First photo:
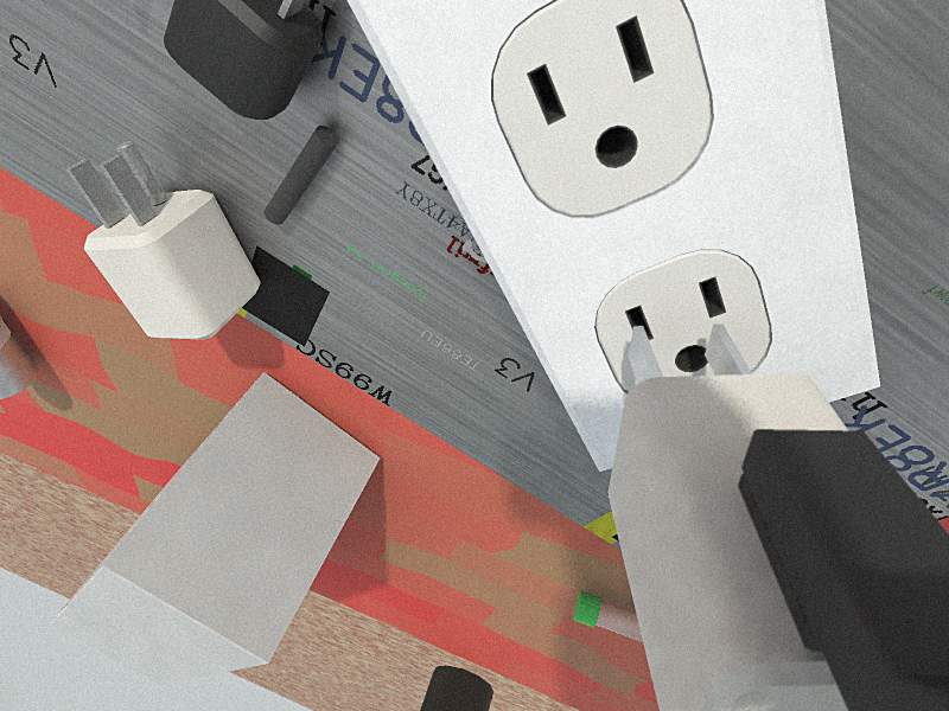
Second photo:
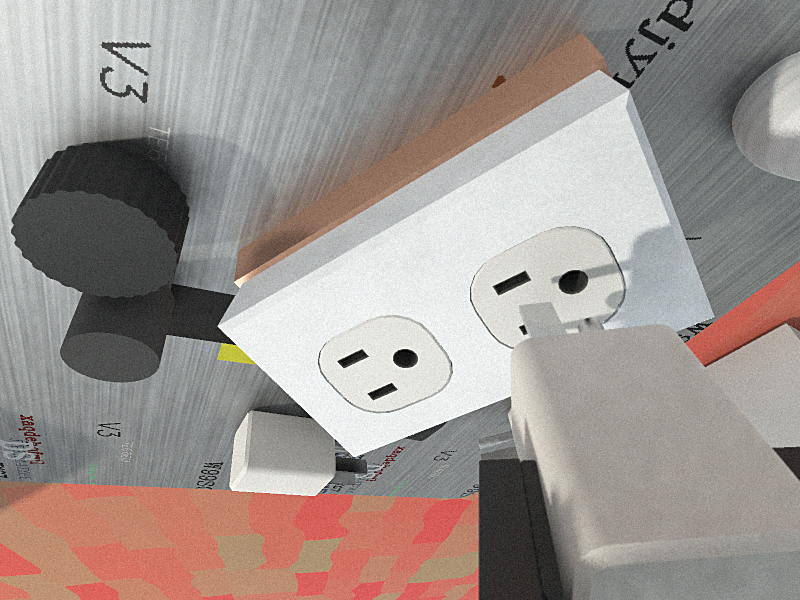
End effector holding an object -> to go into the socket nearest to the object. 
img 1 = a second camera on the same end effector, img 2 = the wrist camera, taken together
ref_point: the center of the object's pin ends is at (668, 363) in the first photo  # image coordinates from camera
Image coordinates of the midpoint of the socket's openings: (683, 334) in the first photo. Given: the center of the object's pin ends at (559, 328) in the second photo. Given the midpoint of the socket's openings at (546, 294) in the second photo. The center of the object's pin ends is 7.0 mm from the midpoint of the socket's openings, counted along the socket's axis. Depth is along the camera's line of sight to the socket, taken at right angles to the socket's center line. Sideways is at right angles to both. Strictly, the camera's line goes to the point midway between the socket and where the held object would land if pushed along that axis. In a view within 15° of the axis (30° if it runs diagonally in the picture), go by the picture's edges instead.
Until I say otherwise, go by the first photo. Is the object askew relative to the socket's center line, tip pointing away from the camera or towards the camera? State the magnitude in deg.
5 degrees towards

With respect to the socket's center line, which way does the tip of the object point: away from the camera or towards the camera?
Towards

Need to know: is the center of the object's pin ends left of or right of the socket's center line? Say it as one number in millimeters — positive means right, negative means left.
-4.2

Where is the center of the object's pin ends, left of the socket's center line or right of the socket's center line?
Left

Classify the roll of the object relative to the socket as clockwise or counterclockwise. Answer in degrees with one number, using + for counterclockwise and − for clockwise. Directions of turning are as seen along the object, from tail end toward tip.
-25

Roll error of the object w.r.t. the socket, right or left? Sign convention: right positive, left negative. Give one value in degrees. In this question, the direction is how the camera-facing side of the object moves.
25

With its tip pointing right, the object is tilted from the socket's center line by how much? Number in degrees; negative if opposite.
-1
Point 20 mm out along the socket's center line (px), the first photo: (717, 407)
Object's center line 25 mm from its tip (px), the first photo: (718, 480)
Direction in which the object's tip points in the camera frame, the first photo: [-0.02, -0.62, 0.78]
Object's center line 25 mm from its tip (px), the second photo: (601, 415)
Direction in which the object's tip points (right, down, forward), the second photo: [0.00, -0.52, 0.86]
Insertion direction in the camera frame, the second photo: [0.06, -0.57, 0.82]
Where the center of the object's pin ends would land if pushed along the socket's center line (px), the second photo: (552, 309)
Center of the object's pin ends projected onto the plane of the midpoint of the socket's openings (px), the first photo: (659, 340)

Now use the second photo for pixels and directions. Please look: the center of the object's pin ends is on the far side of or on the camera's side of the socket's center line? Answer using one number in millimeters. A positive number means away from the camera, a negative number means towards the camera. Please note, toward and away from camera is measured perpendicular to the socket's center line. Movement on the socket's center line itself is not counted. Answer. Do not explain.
4.3

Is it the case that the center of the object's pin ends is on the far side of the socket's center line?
Yes
